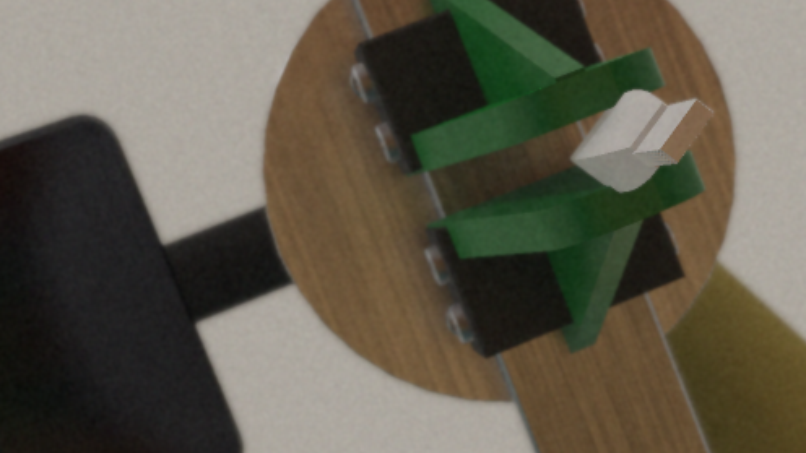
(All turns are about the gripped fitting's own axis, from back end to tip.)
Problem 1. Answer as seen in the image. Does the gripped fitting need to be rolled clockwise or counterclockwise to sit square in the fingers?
Clockwise
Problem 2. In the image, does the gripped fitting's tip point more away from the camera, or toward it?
Toward
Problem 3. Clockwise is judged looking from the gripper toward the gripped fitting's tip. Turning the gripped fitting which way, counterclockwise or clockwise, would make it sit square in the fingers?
Counterclockwise
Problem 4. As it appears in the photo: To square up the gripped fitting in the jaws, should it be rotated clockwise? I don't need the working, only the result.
Yes
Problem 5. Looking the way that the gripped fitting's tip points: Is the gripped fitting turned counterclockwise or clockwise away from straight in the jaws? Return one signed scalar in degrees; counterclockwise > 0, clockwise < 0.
-32
